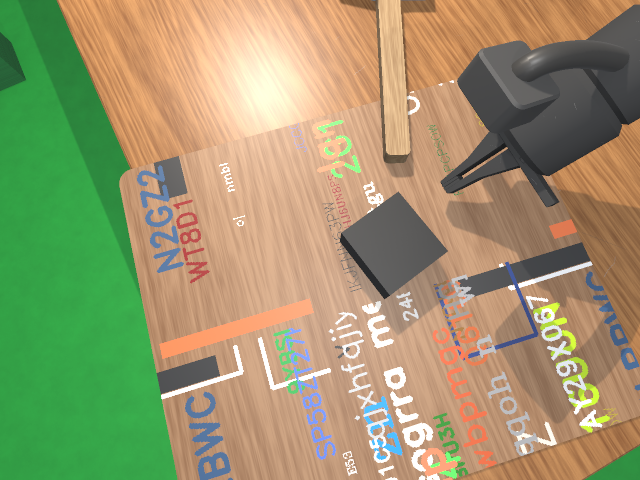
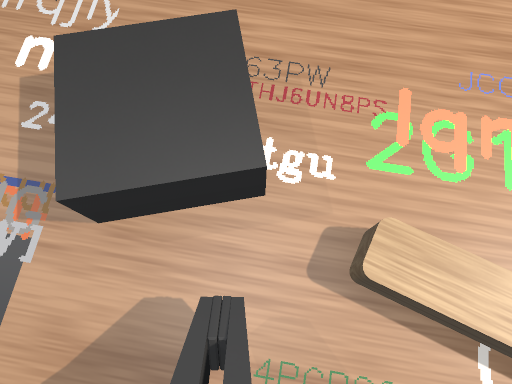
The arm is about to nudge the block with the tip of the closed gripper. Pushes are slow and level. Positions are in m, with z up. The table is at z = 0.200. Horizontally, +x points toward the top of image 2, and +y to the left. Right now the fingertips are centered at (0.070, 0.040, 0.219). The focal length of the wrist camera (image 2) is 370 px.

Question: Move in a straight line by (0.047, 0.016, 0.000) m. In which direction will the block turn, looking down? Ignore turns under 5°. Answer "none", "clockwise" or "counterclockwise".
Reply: none
